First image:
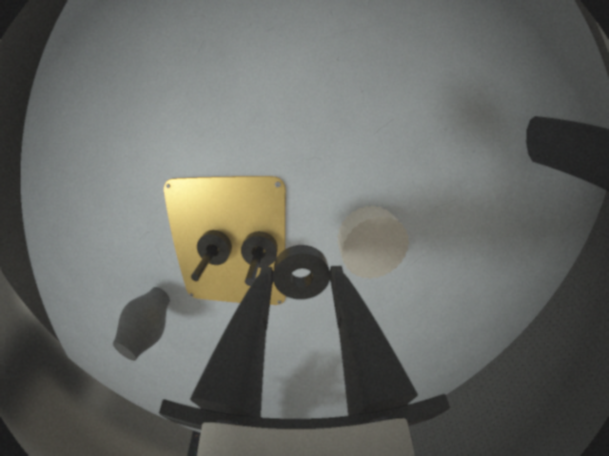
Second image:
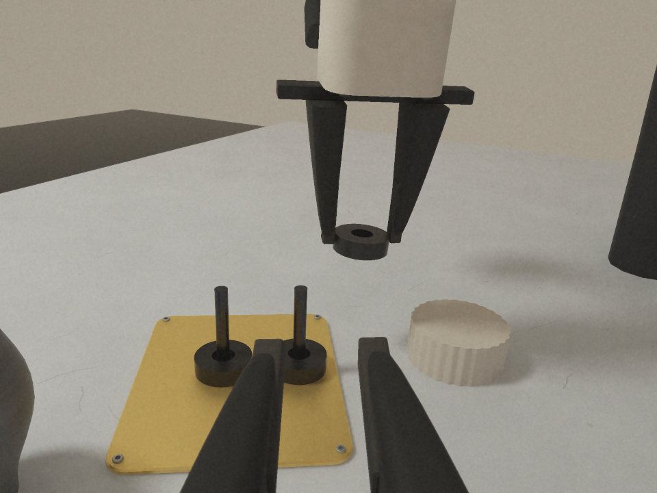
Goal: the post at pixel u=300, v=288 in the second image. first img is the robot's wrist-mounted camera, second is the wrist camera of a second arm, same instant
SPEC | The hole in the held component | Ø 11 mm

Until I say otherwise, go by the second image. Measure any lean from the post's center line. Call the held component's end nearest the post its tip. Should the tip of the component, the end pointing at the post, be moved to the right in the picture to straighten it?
Yes
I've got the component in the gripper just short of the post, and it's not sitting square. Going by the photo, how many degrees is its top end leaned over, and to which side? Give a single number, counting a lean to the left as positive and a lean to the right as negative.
-3°
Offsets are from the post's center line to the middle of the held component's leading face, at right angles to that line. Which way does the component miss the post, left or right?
right
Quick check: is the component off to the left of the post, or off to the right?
It's off to the right.
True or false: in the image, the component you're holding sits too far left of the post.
False
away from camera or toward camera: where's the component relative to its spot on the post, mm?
away from camera, 23.3 mm
